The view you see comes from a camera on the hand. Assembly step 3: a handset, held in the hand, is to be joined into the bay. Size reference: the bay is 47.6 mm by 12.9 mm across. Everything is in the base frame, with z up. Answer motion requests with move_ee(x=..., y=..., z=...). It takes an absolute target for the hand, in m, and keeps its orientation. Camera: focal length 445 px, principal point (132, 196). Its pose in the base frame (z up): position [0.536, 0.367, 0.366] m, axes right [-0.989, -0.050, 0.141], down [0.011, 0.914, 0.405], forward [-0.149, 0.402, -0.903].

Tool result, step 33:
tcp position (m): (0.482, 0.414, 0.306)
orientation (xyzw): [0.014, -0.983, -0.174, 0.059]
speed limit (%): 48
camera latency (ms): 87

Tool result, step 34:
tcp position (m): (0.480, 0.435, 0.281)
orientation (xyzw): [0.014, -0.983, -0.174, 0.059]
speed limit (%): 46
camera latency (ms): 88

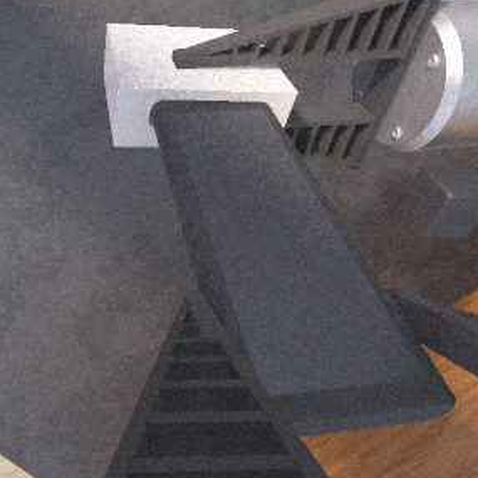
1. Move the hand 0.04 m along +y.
move_ee(x=0.480, y=0.475, z=0.281)

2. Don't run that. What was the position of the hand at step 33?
(0.482, 0.414, 0.306)

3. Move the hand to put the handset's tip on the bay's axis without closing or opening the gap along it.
move_ee(x=0.480, y=0.435, z=0.281)
